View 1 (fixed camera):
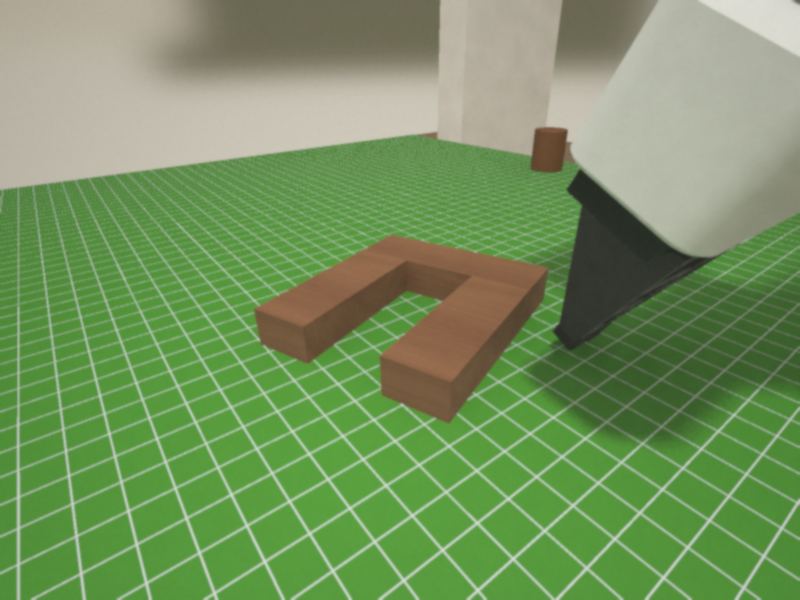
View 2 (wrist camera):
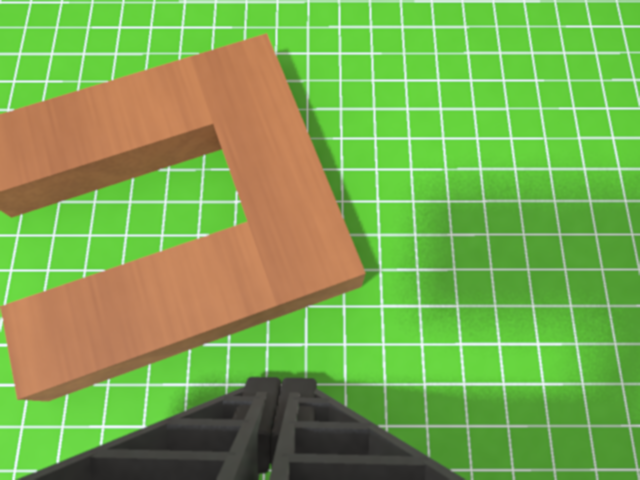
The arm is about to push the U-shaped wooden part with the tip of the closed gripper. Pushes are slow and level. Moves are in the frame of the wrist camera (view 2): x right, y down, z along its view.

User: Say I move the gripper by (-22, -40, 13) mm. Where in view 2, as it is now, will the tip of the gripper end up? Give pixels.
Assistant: (205, 237)

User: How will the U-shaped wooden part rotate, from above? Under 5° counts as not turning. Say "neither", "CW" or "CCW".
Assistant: neither
